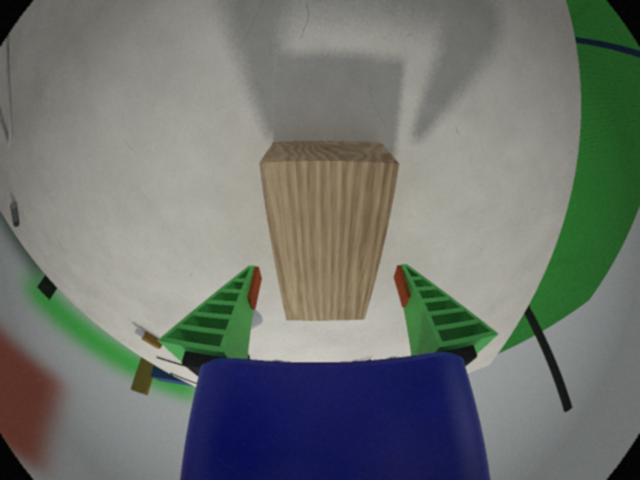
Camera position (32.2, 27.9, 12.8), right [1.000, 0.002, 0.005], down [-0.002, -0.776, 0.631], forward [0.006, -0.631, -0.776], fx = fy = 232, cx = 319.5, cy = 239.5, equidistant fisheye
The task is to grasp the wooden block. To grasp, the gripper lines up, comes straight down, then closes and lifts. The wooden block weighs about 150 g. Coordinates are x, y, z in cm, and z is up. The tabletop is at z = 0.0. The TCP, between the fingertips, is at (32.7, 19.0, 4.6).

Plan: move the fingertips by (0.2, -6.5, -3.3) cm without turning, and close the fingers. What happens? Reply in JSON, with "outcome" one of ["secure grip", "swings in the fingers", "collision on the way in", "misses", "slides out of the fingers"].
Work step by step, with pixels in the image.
Open fingertips: (283, 296) and (370, 295)
Their height above the table: 1.2 cm
Way in: clear.
The fingers overlap it by 2.2 cm from their tips.
Width at the pads: 6.0 cm
Once gripped, the pads press on it head-on.
Weight: about 150 g
Center of mass: (326, 245), 6.0 cm horizontally from the middle of where it's gripped
The pads can hold that.
Answer: {"outcome": "secure grip"}
